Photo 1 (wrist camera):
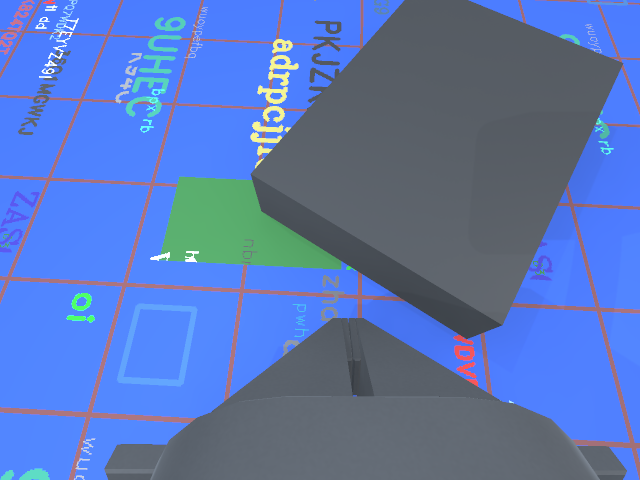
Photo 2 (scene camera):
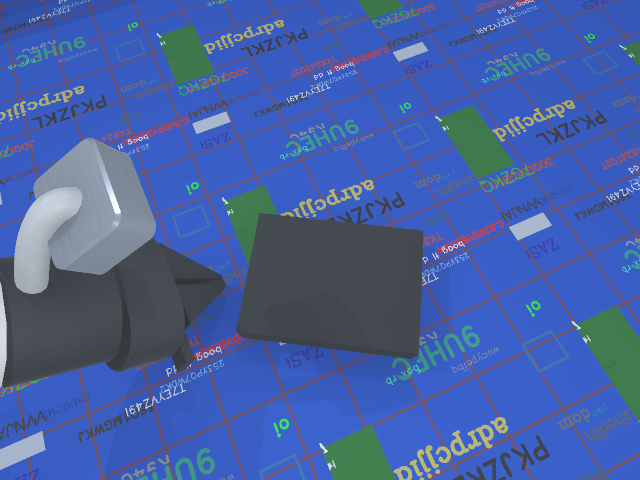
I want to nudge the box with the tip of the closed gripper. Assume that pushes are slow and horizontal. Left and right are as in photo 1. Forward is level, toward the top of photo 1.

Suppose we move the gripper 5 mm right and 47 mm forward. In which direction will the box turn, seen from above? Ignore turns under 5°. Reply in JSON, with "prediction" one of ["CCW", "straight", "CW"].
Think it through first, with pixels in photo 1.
The push goes from (347, 334) to (357, 207).
In photo 1, it goes mostly up.
The center of mass is at (441, 137). Projected to the push's height, it's at (436, 147).
The push's line passes left of the center of mass.
Pushing up, left of the center of mass, turns it clockwise.
Answer: {"prediction": "CW"}

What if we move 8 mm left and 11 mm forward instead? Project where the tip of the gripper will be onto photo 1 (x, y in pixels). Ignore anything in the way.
(323, 300)

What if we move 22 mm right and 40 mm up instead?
(457, 305)
